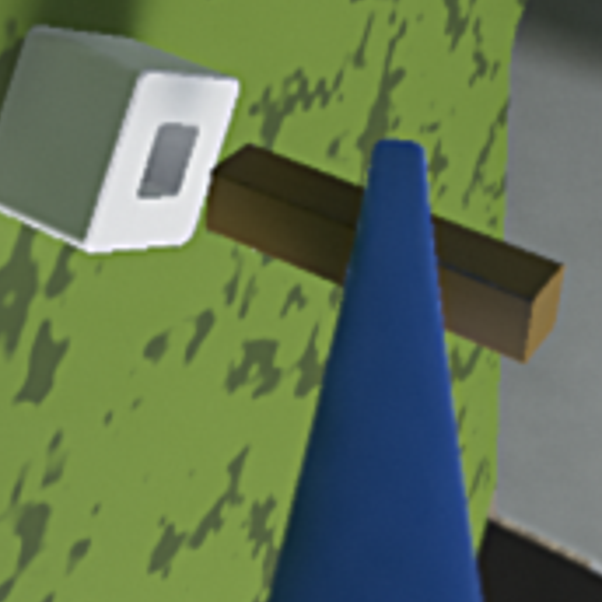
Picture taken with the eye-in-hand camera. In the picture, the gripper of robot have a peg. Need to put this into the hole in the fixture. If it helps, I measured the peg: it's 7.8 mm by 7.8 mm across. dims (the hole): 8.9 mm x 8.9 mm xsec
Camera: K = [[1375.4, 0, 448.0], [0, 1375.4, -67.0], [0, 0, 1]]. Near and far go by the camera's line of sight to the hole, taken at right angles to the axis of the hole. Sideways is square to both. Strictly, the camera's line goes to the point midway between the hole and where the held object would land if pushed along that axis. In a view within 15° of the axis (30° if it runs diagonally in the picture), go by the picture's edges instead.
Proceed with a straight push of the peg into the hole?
Not yet. Roll the peg 25° clockwise, as seen from its back end. Then push it straight in.
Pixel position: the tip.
(227, 185)
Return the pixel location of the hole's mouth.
(169, 161)
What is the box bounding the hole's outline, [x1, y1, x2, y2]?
[133, 122, 202, 199]
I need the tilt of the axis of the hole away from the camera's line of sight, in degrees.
59
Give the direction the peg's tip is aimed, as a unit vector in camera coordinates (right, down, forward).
[-0.88, -0.26, 0.40]
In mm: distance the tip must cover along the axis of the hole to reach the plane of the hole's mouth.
8.2 mm
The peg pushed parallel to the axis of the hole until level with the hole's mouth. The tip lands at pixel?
(169, 160)
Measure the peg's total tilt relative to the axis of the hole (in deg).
0
